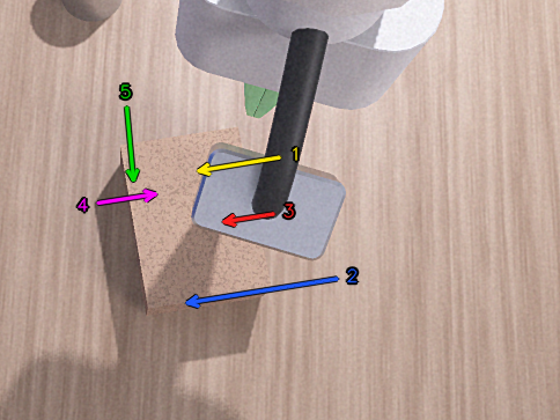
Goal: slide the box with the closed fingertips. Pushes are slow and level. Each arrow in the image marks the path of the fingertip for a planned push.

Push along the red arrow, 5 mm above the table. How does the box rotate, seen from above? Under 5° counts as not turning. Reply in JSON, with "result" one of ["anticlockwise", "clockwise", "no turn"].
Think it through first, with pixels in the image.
The push goes from [273, 214] to [224, 221].
In the image, it goes mostly left.
The center of mass is at [191, 222]. Projected to the push's height, it's at [189, 227].
The push's line passes through the center of mass.
Pushing left, through the center of mass, slides it with almost no turn.
Answer: {"result": "no turn"}
